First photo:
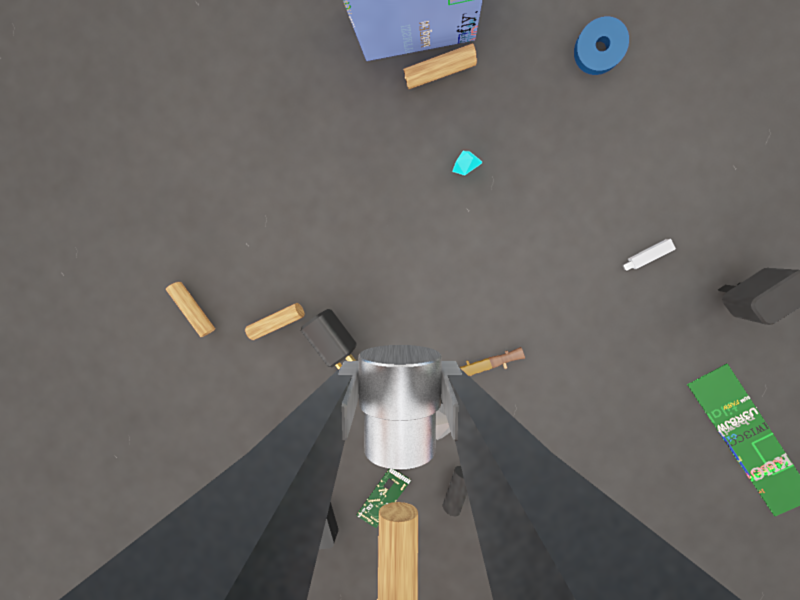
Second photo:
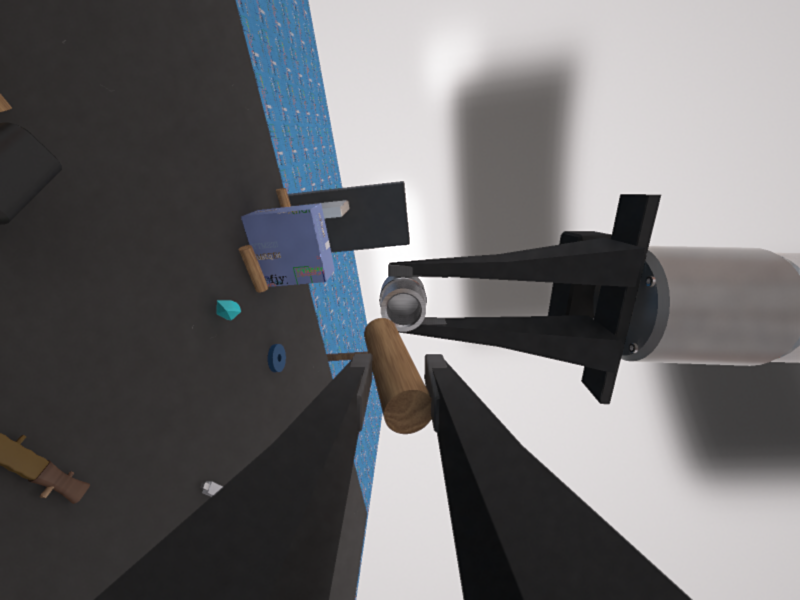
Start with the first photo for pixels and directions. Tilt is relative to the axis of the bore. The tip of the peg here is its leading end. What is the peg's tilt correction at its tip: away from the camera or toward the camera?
The tip needs 11° toward the camera.

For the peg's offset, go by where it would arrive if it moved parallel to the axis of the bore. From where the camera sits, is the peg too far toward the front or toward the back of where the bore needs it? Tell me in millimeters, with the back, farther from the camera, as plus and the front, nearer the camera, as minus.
+9.5 mm

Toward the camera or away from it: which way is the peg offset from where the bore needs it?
Away
